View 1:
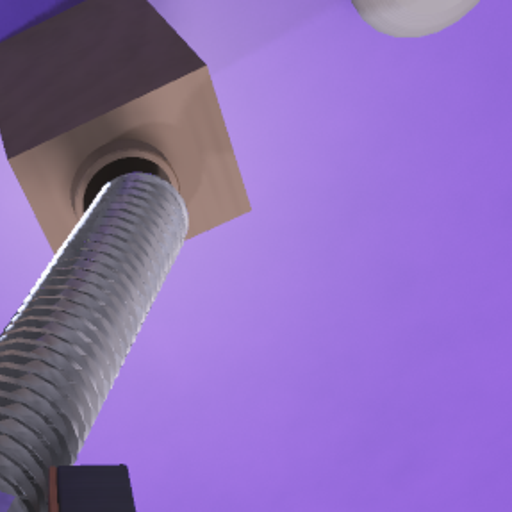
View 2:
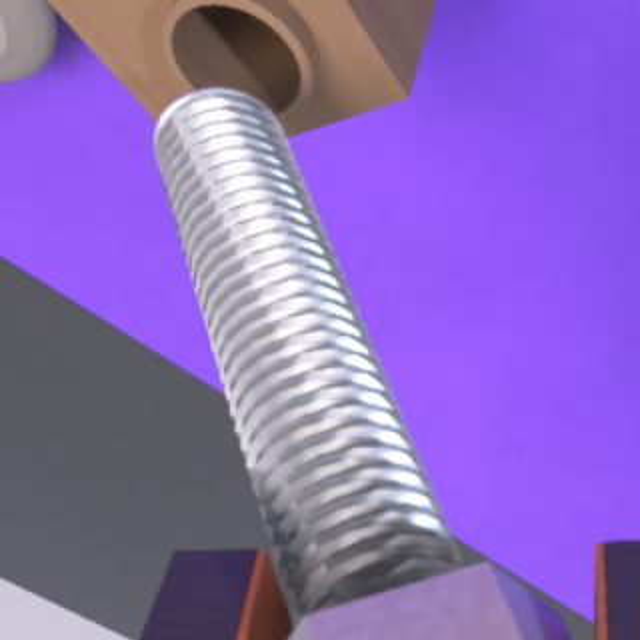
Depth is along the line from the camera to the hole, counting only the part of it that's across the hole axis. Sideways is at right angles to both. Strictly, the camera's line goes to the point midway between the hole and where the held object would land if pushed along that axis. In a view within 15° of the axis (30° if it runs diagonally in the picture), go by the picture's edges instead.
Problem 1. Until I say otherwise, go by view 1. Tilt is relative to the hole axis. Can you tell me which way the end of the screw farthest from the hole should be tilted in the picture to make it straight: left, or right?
Right
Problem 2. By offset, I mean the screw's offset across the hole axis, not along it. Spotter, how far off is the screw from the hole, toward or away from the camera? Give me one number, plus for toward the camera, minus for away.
+3 mm
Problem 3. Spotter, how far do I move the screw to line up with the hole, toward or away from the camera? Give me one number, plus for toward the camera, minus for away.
-3 mm
